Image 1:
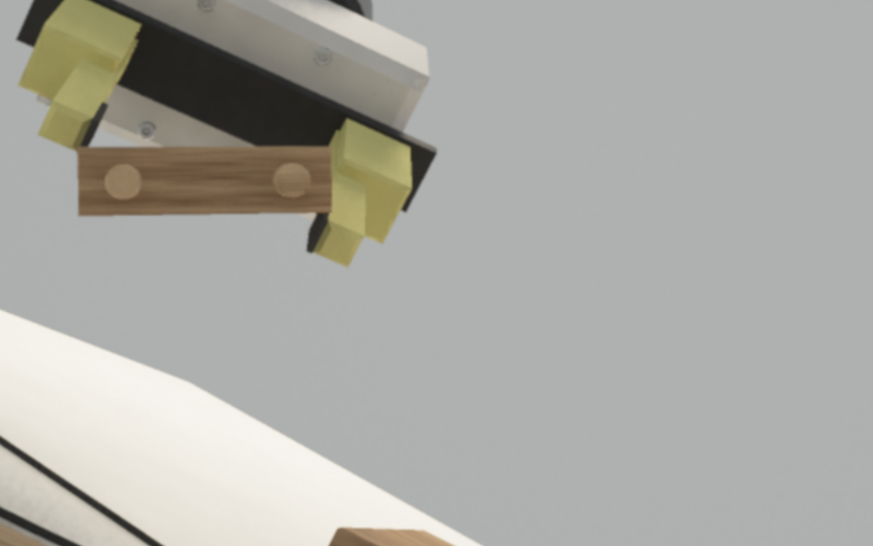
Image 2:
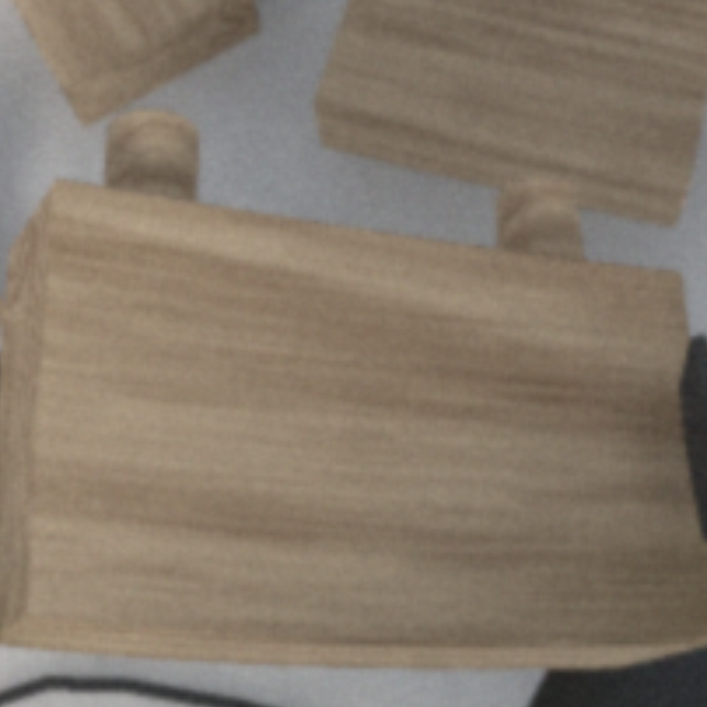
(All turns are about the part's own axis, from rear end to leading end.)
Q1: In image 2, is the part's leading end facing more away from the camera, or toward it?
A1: Away
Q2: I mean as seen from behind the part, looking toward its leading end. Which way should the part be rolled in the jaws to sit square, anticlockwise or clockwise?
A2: Anticlockwise
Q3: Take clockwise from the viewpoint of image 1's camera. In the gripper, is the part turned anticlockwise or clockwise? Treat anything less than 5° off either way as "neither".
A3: Anticlockwise
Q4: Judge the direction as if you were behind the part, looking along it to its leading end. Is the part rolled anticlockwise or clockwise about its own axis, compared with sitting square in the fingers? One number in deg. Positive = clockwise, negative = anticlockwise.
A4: 25
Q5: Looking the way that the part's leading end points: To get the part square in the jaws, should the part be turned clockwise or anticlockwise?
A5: Anticlockwise
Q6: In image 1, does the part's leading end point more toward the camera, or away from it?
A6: Toward
